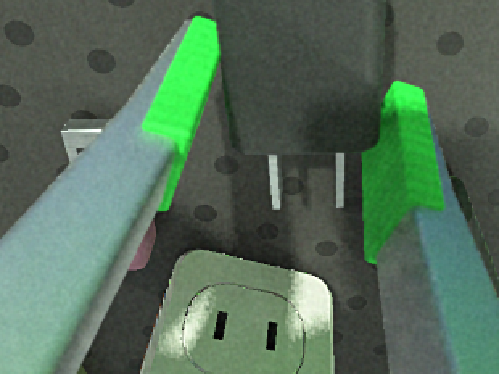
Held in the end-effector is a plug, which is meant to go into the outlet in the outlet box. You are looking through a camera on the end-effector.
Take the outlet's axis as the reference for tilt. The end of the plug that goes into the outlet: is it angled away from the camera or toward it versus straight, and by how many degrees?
Away from the camera, 7°
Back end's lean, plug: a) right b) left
b
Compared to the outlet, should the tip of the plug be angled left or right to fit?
Left.
